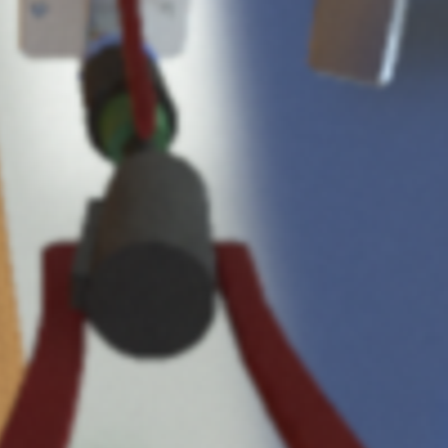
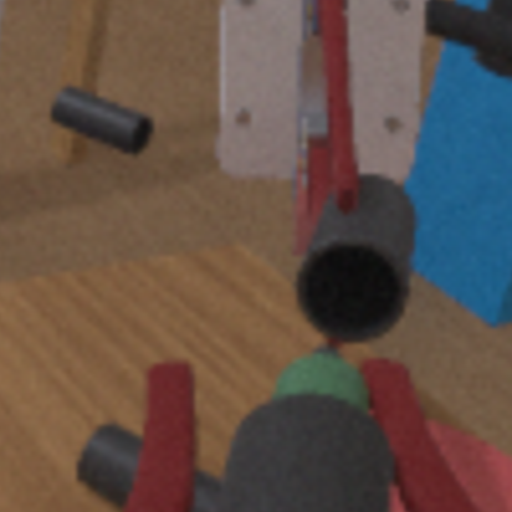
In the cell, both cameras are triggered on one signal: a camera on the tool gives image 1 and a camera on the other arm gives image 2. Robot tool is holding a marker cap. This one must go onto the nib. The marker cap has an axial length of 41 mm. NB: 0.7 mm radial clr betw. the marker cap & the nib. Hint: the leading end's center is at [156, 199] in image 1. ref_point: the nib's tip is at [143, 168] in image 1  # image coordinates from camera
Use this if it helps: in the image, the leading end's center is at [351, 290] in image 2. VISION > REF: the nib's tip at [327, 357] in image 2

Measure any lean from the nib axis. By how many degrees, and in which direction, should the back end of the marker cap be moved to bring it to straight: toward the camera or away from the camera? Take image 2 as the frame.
7°, toward the camera

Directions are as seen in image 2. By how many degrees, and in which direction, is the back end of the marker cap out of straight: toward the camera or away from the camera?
7°, away from the camera

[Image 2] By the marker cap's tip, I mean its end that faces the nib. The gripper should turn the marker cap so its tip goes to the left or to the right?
So the tip goes to the right.

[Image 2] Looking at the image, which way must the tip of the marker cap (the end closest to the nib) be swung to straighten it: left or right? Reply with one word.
right
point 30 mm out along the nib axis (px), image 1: [160, 232]
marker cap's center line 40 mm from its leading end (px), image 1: [151, 299]
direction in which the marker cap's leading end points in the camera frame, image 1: [0.12, -0.33, 0.94]
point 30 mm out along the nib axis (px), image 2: [339, 267]
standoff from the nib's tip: 21.8 mm
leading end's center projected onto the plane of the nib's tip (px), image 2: [343, 358]
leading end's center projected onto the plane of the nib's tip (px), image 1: [144, 156]

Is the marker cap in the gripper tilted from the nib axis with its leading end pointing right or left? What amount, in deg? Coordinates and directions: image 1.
right, 6°

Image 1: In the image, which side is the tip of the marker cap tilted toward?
Right
